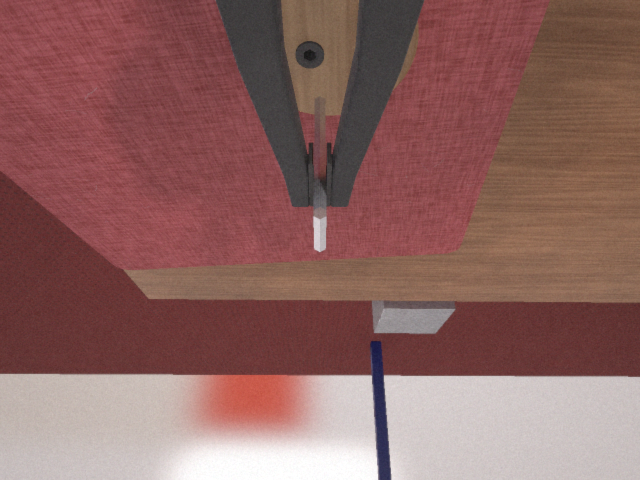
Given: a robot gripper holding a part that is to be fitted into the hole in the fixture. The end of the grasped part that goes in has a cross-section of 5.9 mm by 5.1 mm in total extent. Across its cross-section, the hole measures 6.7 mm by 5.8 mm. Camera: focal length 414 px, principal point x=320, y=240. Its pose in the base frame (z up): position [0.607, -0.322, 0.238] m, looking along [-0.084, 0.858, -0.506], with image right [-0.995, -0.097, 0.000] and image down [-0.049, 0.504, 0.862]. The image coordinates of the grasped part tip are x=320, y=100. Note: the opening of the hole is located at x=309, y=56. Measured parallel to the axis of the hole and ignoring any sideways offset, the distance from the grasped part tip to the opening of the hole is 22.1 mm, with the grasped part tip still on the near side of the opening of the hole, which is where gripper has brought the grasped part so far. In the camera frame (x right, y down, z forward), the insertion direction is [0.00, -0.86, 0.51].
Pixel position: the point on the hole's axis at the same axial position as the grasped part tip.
x=309, y=86
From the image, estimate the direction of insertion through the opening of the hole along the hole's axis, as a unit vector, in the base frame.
[0.00, 0.00, -1.00]
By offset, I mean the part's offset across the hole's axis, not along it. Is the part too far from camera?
Yes
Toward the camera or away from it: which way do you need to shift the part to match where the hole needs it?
Toward
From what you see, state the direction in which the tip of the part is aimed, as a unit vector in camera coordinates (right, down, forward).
[0.00, -0.86, 0.51]
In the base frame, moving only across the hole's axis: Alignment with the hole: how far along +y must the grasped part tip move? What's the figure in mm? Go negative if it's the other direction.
-8
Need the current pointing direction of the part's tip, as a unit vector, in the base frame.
[0.00, 0.00, -1.00]
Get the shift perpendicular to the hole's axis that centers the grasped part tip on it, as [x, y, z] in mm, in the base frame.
[5.8, -7.6, 0.0]
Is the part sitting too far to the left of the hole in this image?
No
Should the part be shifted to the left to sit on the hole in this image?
Yes
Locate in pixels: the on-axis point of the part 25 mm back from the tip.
x=320, y=138
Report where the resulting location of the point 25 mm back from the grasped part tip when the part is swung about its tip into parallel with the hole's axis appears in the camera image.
x=320, y=138
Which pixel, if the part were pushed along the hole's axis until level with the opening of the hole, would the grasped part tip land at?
x=320, y=70
